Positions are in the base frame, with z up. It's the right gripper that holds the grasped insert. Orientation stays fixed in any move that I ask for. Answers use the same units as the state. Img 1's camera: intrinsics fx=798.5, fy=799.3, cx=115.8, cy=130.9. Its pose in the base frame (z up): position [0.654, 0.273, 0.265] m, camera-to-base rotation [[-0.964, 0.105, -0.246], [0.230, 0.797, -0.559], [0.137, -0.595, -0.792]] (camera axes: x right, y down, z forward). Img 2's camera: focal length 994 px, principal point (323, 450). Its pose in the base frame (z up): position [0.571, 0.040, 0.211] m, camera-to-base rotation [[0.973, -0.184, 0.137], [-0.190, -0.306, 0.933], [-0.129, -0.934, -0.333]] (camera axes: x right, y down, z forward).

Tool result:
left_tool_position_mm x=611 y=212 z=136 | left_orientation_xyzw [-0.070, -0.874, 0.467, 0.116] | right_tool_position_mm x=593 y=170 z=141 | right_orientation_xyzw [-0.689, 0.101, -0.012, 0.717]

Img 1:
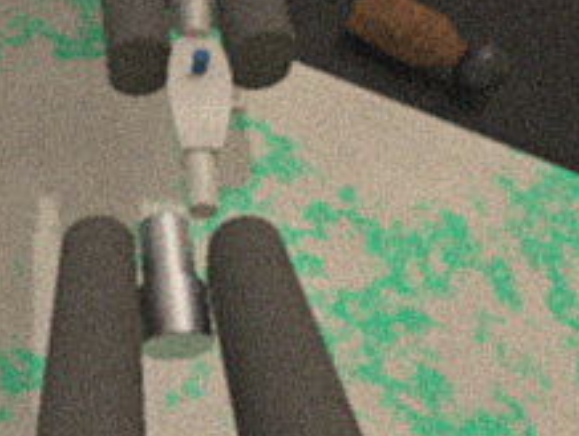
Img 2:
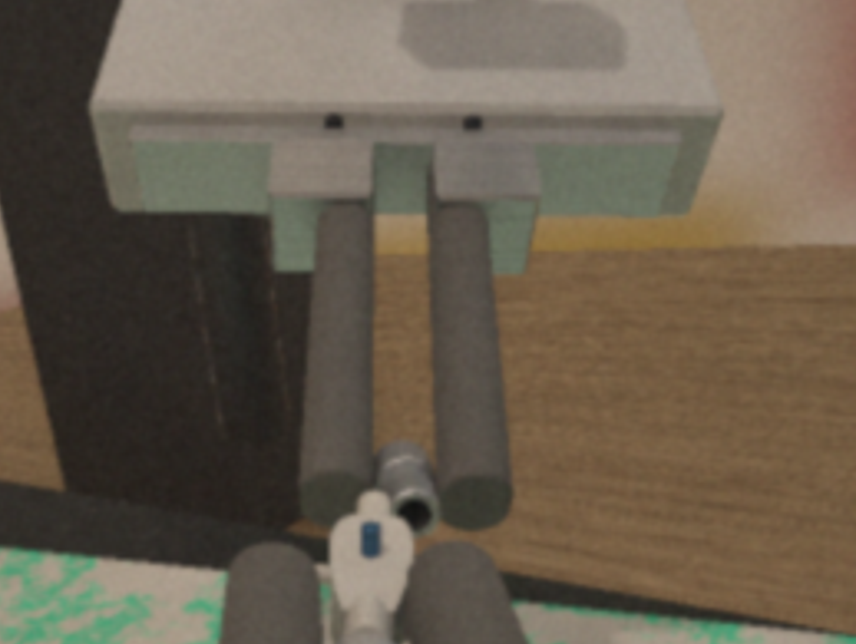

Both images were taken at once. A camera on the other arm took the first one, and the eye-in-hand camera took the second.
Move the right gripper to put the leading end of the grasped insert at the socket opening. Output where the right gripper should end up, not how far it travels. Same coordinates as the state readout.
x=600 y=170 z=138
